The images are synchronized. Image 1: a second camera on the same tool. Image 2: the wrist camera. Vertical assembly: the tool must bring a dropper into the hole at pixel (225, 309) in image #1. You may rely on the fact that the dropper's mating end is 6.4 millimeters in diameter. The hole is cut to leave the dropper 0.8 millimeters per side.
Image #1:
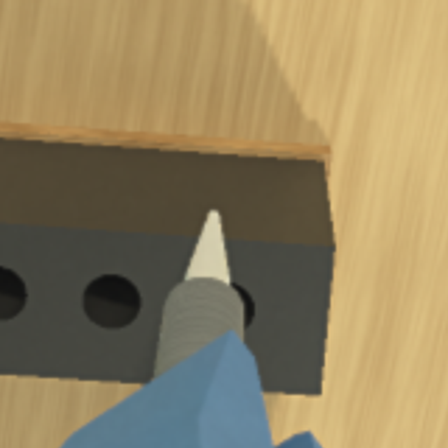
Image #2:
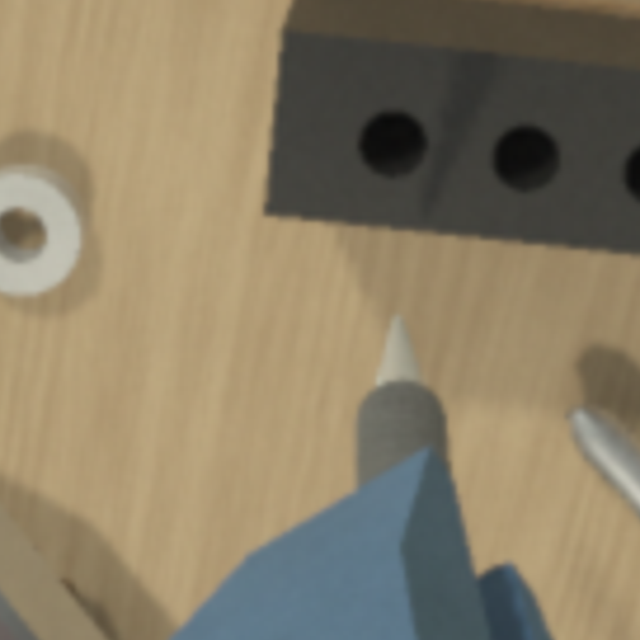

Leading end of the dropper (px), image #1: (213, 215)
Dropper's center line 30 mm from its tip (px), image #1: (204, 308)
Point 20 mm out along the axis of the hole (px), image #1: (223, 370)
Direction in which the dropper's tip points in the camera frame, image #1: [0.01, -0.36, 0.93]
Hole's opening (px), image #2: (393, 144)
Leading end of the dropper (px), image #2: (398, 321)
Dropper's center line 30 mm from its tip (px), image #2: (401, 417)
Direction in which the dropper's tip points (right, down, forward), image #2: [-0.03, -0.33, 0.95]
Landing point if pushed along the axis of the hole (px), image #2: (398, 289)
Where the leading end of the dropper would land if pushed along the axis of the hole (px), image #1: (215, 186)

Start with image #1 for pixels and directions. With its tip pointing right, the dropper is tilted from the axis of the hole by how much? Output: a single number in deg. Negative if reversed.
0.8

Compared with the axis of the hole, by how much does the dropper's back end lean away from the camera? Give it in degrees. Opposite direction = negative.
0.6

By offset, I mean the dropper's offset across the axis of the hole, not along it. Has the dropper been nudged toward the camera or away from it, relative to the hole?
Toward it

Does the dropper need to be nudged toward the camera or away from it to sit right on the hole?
Away from it

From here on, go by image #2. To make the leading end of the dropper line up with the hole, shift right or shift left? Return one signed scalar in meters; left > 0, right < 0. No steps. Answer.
0.0010

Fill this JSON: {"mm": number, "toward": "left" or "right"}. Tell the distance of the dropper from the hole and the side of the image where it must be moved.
{"mm": 1.0, "toward": "left"}

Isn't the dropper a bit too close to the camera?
No

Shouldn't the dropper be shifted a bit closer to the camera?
Yes

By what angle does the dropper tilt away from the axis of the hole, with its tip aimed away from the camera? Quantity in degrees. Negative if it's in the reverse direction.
0.6
